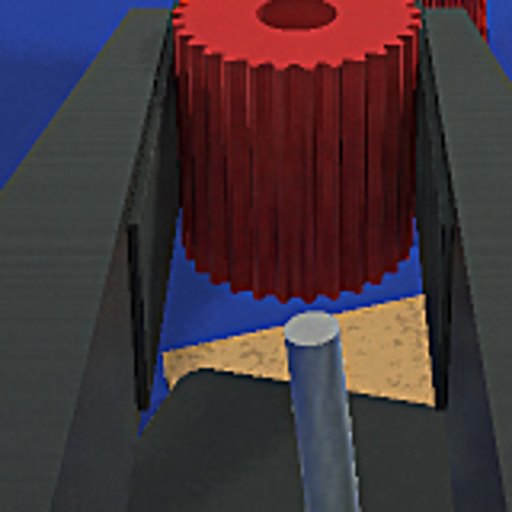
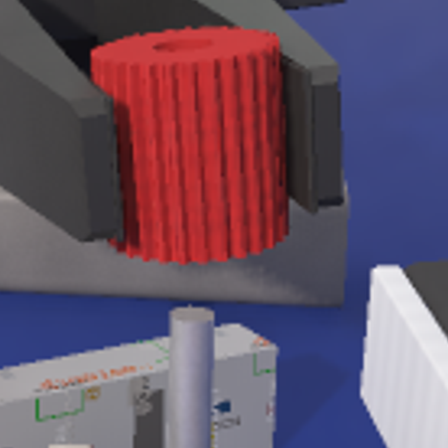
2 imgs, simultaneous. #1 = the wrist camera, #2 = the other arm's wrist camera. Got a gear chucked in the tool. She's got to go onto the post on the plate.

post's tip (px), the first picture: (311, 328)
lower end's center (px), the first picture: (297, 235)
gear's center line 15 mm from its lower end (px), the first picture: (297, 85)
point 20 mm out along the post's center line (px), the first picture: (289, 137)
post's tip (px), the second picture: (192, 314)
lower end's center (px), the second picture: (197, 232)
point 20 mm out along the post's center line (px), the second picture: (196, 147)
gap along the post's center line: 10 mm
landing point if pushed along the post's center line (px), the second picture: (194, 314)
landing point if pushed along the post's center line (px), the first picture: (308, 327)
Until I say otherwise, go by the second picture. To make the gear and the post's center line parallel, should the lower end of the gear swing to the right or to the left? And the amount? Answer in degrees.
5 degrees left
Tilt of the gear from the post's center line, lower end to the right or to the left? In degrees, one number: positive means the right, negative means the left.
5
